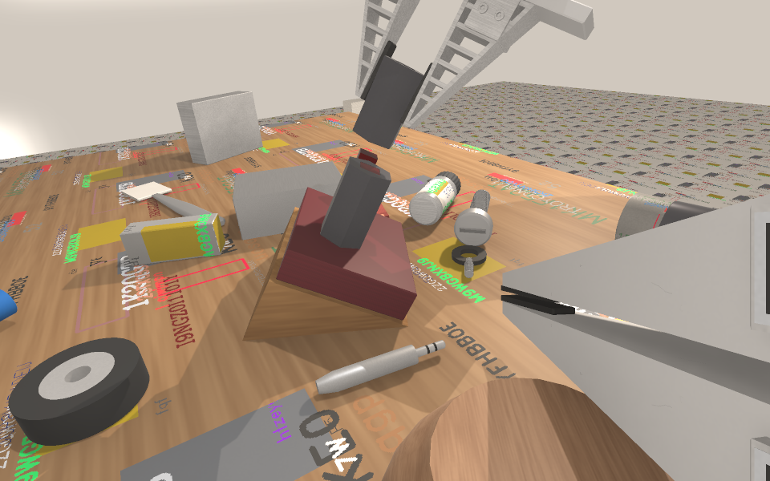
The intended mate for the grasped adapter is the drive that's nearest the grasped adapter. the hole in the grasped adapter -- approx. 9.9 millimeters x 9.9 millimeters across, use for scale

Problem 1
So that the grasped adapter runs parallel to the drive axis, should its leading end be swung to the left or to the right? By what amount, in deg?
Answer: 1° right
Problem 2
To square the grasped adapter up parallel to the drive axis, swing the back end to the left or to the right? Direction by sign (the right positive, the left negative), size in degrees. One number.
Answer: -1
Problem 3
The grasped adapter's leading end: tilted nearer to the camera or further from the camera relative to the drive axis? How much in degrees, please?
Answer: 0°
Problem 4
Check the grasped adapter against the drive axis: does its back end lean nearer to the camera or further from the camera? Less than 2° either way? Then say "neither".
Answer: neither
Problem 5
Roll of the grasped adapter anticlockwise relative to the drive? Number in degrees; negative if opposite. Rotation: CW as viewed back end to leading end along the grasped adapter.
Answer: -13
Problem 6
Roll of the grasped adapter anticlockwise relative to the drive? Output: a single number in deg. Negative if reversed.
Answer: -13
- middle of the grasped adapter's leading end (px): [372, 138]
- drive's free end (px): [369, 153]
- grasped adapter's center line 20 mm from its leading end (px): [389, 101]
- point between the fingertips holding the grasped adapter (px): [383, 111]
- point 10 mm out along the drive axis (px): [376, 135]
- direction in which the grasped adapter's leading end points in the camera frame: [-0.42, 0.82, 0.39]
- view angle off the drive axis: 77°
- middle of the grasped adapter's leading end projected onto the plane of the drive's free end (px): [366, 152]
